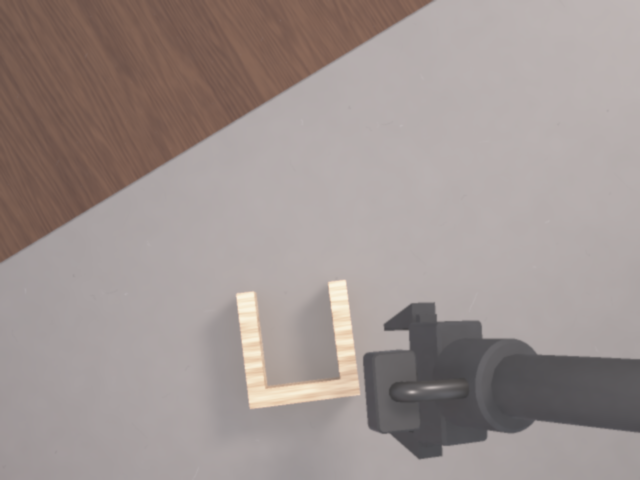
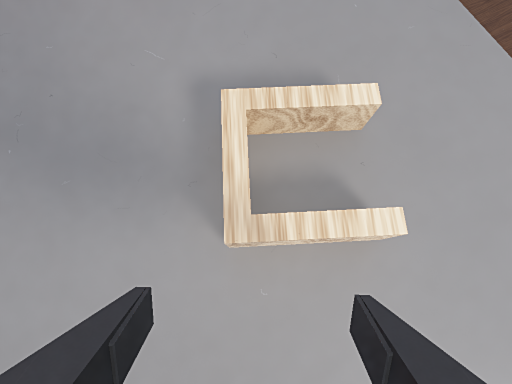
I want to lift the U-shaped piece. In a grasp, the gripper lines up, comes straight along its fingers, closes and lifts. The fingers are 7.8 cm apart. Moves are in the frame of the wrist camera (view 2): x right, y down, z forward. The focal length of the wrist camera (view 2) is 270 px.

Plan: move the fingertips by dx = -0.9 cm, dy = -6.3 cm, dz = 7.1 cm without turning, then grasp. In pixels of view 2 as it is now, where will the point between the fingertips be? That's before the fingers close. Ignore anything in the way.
[240, 165]

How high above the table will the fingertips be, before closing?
1.6 cm

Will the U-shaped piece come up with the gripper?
Yes

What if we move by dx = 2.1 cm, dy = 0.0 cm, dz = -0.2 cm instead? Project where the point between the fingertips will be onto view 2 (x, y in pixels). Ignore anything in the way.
[305, 311]

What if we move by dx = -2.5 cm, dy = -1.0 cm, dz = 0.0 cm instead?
[188, 282]

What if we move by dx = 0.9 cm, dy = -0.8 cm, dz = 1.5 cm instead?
[272, 277]
